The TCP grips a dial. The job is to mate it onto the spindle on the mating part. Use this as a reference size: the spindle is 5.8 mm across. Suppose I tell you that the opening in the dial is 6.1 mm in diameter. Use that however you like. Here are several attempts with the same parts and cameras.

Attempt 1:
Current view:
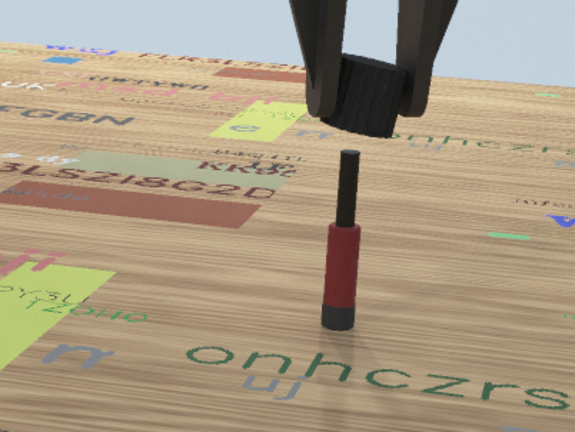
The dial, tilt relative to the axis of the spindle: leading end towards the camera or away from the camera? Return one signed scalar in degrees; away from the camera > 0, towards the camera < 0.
-2
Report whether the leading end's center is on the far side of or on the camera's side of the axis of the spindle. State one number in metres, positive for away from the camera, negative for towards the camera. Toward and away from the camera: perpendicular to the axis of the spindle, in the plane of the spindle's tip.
0.002
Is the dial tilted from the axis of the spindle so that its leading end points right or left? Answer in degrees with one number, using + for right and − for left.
-10
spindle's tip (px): [350, 151]

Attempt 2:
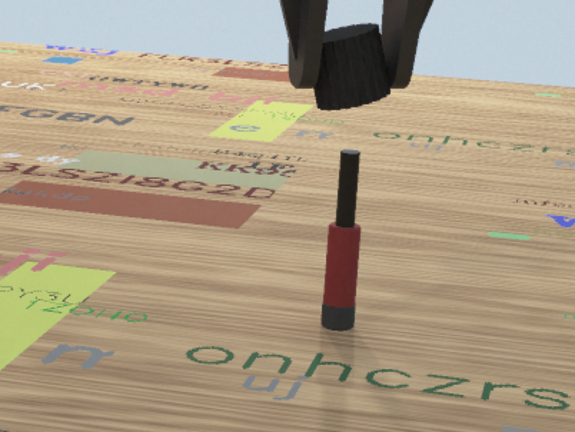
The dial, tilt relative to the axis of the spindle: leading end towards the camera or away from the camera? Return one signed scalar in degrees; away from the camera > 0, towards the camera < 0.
3
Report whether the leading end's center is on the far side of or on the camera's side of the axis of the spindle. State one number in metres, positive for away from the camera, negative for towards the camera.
0.003
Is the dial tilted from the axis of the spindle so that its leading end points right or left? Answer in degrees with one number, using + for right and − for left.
15
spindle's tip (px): [350, 151]

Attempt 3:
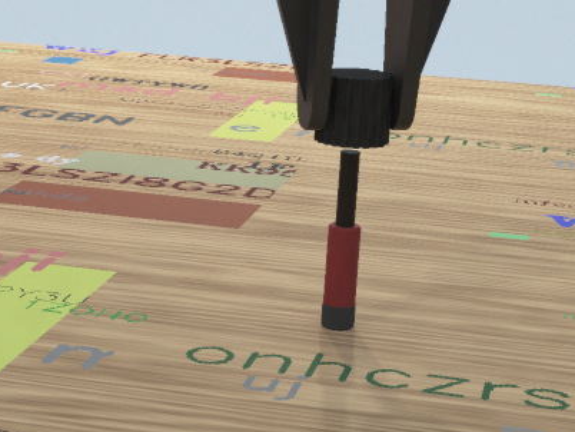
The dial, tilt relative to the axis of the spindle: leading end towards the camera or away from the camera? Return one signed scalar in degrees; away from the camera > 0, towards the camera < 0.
0
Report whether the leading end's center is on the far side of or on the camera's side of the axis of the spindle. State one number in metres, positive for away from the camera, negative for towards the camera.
0.000
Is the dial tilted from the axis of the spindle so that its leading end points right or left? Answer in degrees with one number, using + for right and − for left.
0
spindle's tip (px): [350, 151]
